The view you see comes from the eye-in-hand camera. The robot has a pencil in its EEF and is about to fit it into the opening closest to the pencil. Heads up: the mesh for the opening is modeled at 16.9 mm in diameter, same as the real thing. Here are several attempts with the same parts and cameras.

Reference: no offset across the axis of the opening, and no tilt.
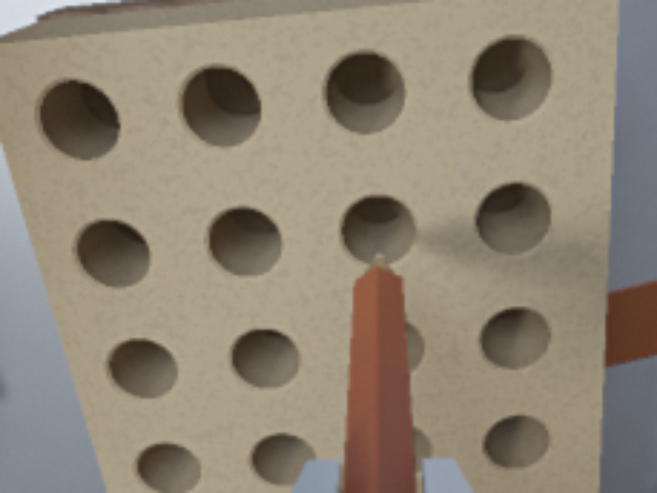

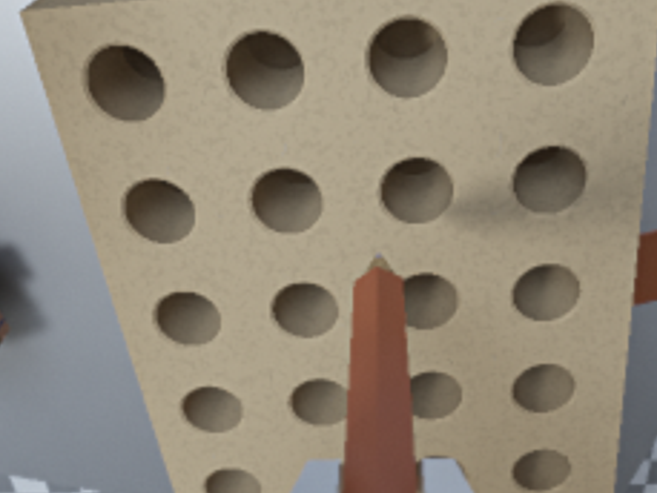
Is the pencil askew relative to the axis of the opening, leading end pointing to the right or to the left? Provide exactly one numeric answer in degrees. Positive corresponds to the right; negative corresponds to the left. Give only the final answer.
-1

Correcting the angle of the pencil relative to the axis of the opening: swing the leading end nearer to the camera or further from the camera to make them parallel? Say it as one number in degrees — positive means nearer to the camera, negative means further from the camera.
+7

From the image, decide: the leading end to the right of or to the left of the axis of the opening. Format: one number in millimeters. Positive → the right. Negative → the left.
-8.8

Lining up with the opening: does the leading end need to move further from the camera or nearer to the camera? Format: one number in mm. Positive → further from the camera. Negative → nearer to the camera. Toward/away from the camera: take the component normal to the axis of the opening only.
-3.1
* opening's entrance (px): x=417, y=193

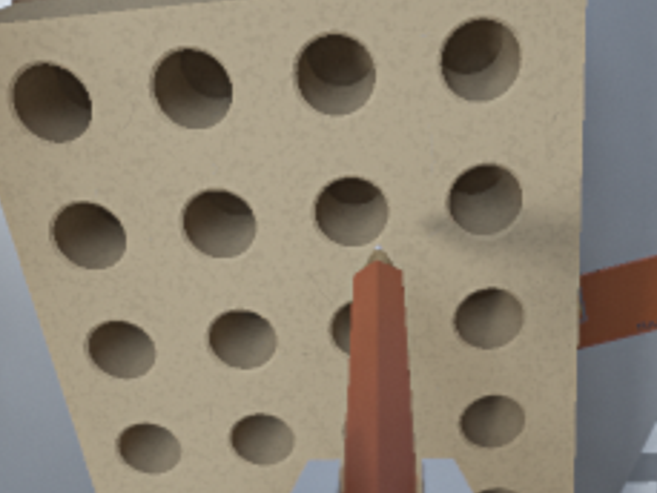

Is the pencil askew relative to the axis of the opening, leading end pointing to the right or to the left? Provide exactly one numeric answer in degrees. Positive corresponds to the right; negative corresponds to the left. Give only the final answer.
0

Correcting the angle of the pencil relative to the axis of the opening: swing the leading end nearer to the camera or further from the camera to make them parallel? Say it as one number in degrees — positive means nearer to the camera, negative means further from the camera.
0

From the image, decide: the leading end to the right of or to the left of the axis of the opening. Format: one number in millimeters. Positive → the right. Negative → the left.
+6.2

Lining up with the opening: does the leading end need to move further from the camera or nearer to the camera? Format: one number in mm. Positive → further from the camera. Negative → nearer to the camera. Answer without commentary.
-0.8
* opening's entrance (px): x=351, y=214

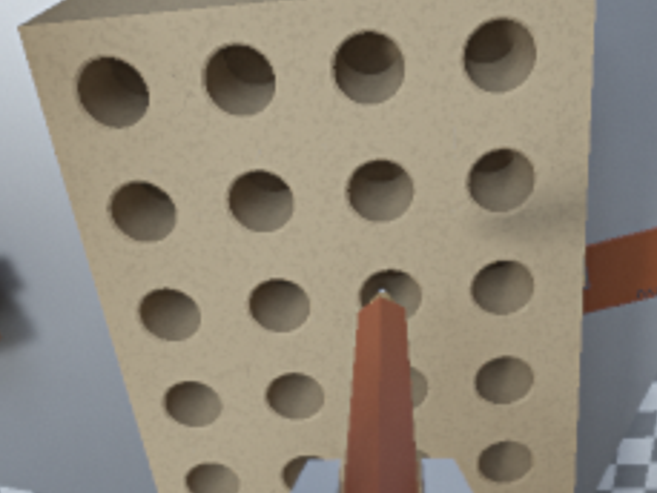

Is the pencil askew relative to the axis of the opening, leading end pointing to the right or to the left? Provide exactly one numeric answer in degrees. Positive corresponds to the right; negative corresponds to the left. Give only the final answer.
0

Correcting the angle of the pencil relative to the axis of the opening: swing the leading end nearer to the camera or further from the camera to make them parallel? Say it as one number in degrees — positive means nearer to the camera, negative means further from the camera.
+10

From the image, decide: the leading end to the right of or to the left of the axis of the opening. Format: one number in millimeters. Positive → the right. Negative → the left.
+0.1

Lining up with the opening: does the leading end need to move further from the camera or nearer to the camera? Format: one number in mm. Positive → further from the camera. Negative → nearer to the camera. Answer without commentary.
-6.6
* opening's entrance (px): x=380, y=193

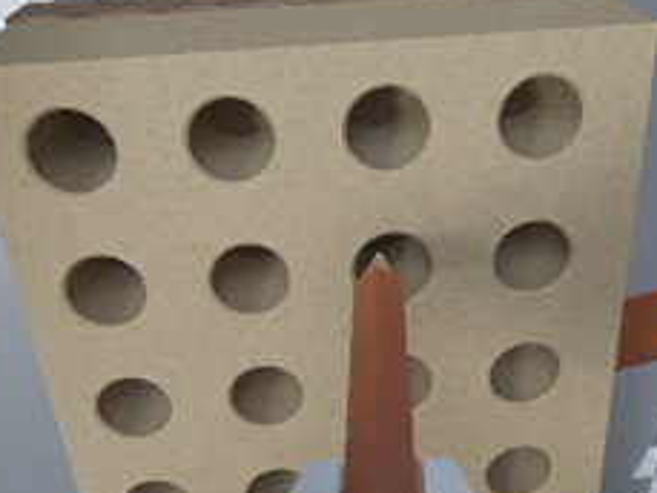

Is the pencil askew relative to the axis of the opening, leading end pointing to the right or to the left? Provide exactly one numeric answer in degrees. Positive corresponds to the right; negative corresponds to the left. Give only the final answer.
+4

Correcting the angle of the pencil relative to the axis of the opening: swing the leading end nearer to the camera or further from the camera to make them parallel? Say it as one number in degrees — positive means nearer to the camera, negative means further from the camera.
+5

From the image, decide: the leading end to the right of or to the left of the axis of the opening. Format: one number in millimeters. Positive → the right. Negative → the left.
-2.3

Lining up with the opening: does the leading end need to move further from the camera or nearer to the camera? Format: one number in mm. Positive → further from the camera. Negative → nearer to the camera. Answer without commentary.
+4.4
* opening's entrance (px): x=393, y=270

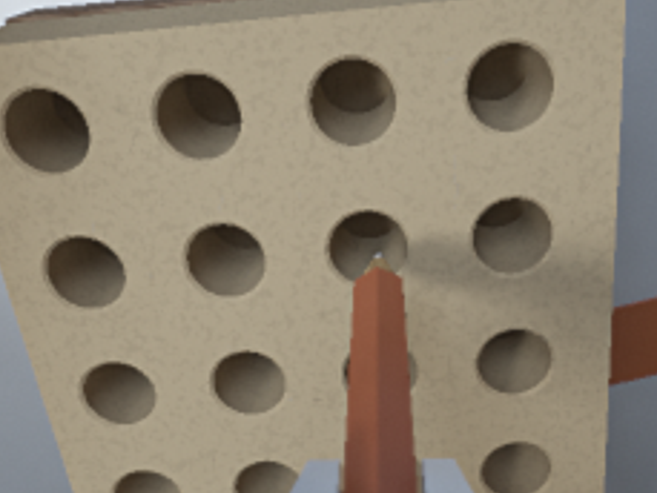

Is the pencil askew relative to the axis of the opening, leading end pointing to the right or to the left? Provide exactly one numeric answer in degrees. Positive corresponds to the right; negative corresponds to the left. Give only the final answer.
0

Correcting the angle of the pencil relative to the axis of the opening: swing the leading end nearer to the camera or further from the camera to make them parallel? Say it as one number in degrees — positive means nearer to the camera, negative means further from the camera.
0

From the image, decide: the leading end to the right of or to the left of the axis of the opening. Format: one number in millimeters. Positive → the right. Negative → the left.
+2.3

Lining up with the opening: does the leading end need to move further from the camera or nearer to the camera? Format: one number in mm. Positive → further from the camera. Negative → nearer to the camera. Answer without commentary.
-1.1
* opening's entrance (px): x=368, y=250

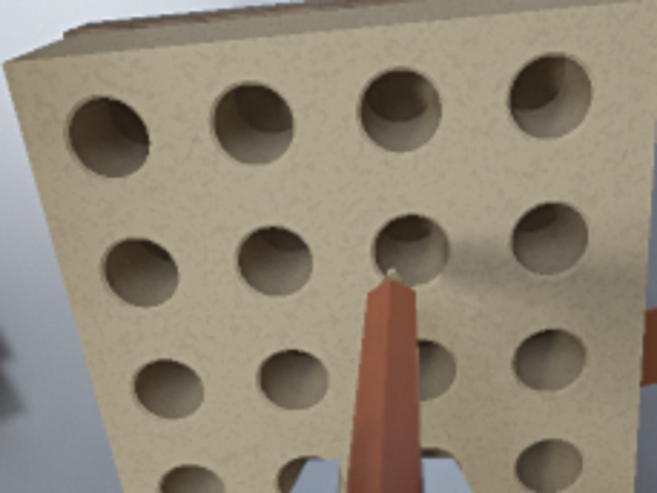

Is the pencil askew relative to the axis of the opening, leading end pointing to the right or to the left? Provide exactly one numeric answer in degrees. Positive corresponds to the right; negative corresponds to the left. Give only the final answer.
+1

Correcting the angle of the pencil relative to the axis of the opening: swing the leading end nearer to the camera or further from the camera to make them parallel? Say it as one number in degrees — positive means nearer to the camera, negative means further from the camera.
+2

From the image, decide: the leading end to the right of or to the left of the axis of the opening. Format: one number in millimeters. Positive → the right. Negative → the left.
-4.2

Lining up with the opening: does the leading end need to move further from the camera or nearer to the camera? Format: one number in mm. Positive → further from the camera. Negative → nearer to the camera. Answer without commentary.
-0.9
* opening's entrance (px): x=411, y=252

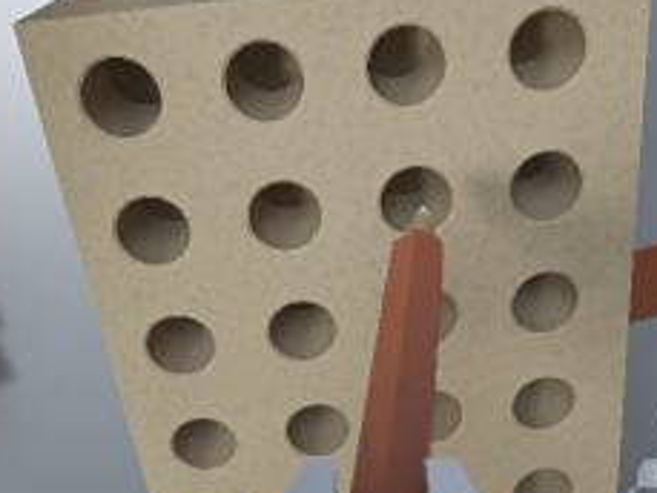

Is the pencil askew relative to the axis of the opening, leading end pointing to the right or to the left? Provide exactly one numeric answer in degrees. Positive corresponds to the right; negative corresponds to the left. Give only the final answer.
+11

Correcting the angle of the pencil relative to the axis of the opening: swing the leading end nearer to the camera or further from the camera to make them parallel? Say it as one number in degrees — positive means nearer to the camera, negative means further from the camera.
-2

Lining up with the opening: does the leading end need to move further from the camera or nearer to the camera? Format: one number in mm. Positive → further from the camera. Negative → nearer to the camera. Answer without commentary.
+7.0
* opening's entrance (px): x=416, y=203
